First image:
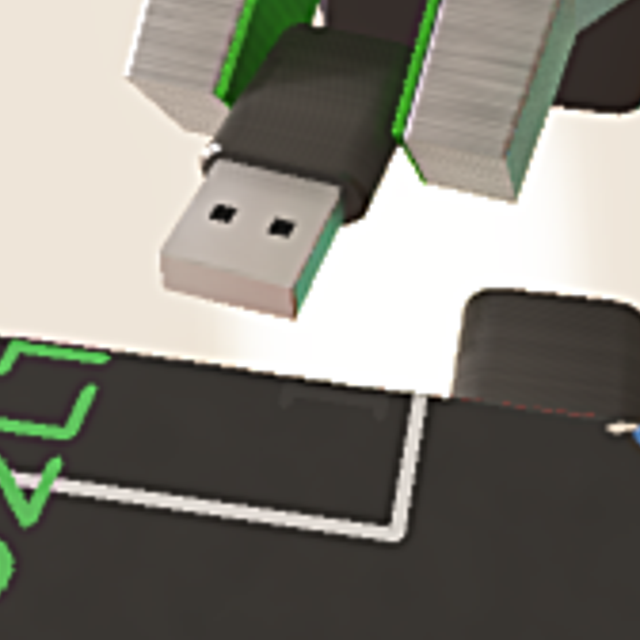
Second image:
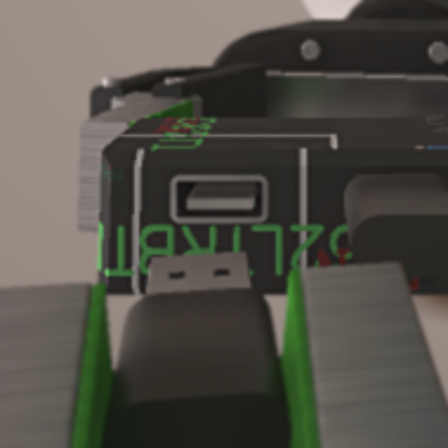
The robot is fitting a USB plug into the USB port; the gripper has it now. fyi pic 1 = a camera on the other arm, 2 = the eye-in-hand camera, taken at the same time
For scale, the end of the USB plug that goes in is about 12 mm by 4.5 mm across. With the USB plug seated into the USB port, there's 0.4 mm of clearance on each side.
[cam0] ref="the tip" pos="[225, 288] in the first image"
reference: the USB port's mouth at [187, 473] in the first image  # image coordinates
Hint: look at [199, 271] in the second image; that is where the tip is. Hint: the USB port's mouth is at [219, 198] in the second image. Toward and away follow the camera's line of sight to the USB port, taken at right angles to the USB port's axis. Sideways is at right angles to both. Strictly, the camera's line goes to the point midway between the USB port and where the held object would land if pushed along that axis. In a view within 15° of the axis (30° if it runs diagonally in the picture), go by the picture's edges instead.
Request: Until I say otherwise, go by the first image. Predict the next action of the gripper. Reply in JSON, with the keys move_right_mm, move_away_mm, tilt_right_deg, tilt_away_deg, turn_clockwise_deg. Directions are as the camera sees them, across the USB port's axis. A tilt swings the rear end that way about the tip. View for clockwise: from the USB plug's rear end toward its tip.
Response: {"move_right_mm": 2.1, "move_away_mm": 4.6, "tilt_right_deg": -7, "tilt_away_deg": 6, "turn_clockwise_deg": 0}
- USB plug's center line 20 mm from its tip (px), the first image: [313, 132]
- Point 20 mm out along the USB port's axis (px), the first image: [255, 280]
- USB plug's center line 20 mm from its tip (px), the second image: [198, 362]
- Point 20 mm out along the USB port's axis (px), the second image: [197, 247]
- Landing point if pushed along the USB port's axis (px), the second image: [213, 234]
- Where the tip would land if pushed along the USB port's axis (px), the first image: [173, 426]
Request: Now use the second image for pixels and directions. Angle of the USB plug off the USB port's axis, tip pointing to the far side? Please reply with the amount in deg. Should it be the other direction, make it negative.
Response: 0
